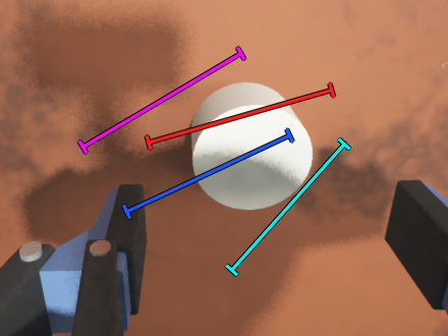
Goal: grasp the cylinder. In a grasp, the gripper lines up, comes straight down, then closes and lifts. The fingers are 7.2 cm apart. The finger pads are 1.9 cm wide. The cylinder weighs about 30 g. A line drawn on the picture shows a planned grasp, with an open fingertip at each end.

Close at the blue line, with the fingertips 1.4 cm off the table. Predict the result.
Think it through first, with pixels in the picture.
Open fingertips: (126, 211) and (289, 135)
Way in: a finger hits the cylinder at (308, 167).
Answer: A finger hits the cylinder on the way in.
